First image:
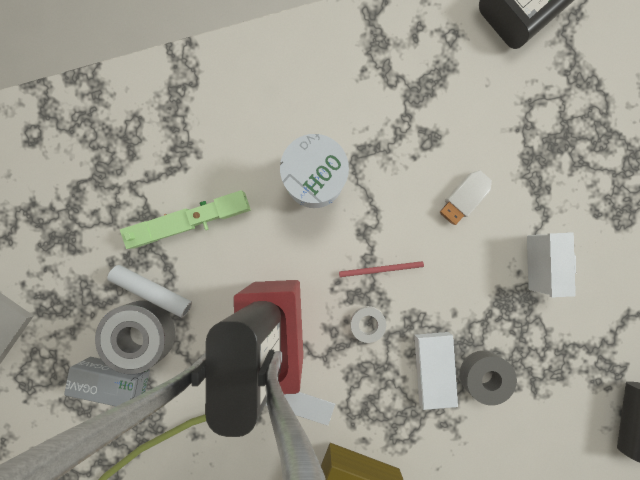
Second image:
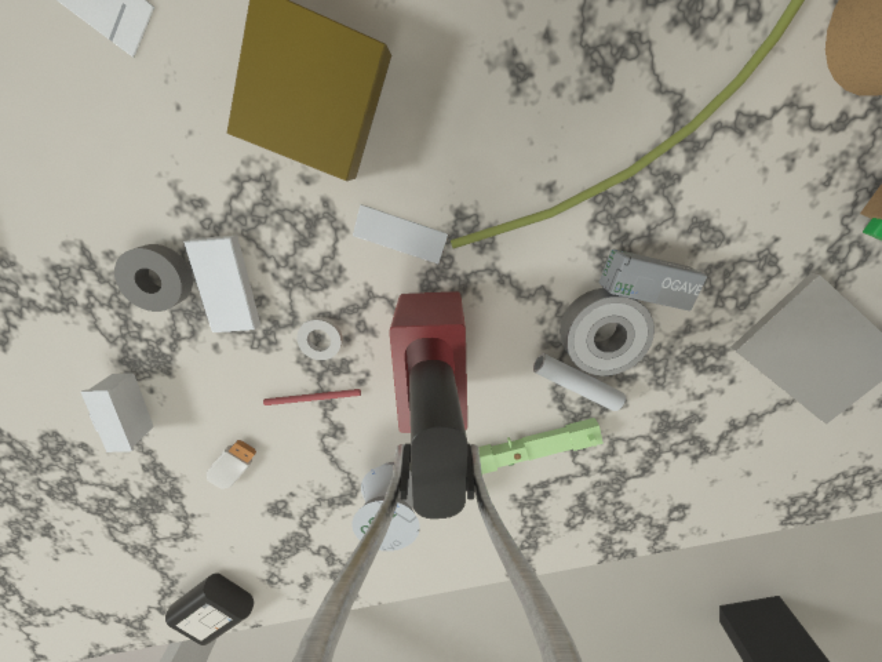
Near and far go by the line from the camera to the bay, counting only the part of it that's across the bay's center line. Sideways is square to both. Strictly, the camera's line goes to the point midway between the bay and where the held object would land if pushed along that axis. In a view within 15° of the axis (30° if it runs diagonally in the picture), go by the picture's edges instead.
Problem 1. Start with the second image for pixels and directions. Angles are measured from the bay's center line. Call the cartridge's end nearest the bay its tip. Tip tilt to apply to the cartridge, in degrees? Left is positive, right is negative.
-4°
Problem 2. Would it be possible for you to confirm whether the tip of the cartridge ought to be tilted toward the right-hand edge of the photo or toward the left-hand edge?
It ought to be tilted toward the right-hand edge.
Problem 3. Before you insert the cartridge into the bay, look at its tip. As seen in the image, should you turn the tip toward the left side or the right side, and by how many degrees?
The right side, 4 degrees
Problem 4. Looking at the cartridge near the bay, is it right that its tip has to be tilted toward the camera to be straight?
No
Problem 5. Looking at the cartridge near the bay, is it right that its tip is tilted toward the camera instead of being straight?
Yes
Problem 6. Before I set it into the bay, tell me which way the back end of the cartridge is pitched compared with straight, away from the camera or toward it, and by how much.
Away from the camera by 2°
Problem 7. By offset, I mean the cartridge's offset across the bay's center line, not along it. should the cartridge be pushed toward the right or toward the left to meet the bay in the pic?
toward the left
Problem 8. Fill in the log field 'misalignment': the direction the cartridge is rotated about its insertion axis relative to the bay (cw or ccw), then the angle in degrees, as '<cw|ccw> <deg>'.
cw 3
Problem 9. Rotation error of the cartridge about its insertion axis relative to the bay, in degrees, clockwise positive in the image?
+3
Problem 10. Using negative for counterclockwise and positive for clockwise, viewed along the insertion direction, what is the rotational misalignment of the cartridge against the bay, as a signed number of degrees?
+3°
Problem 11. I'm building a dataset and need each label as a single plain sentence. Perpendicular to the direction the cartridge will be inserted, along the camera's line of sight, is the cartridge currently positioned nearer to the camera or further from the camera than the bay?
It is positioned further from the camera.
